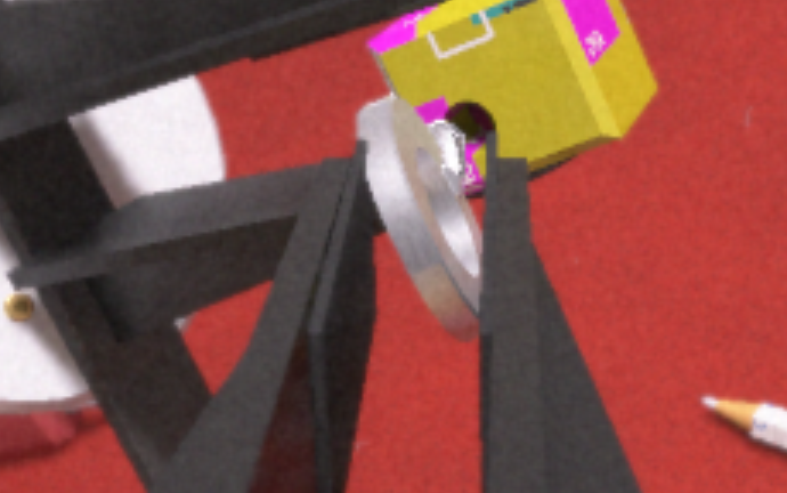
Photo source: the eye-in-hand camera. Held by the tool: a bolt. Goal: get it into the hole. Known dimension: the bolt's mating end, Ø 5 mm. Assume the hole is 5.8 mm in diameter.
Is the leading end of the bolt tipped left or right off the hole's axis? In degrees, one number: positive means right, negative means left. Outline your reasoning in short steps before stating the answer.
Leading end at [440, 144]
30 mm back along its center line: [426, 267]
If it were straight, that would be at [322, 261]
The difference has a component of 99.2 px right
At about 11.83 px/mm, that's 99.2 / 11.83 = 8.4 mm
Its rear end leans asin(8.4 / 30) = 16° that way, so its leading end points left
Answer: -16
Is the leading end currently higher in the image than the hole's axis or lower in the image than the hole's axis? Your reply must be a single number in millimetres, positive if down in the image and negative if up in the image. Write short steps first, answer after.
Leading end at [440, 144], hole at [469, 128]
Gap along the axis ≈ 10.2 mm
Pushed straight in, it lands at [472, 113]
Its miss has a component of 15.3 px up in the image
Scale that way ≈ 9.46 px/mm
Offset = 15.3 / 9.46 = 1.6 mm
Answer: -1.6
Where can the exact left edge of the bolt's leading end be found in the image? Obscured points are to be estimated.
[415, 144]
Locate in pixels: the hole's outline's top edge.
[469, 100]
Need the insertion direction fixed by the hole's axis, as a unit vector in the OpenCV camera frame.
[0.28, -0.40, 0.87]
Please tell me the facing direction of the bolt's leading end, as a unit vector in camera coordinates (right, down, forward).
[0.00, -0.42, 0.91]
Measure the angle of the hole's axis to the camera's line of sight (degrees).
25°
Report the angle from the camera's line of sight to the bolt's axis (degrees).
19°
